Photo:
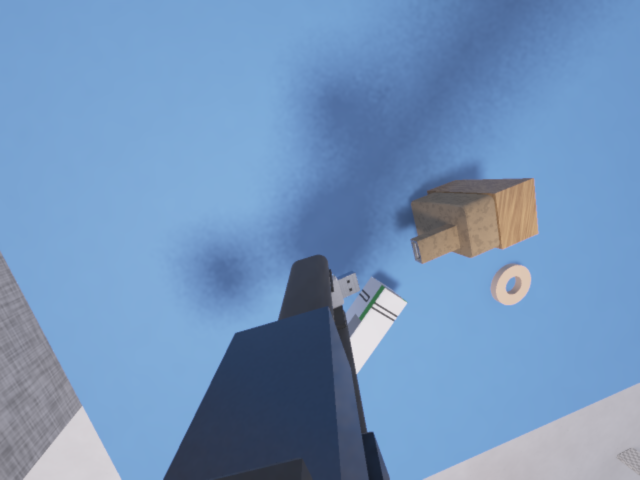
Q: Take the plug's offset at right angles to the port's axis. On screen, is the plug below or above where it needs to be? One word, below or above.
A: below
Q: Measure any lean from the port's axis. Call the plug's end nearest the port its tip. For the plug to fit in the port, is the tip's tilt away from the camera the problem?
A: Yes
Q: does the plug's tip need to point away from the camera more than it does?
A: no
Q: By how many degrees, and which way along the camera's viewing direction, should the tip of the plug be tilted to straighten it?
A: 6° toward the camera
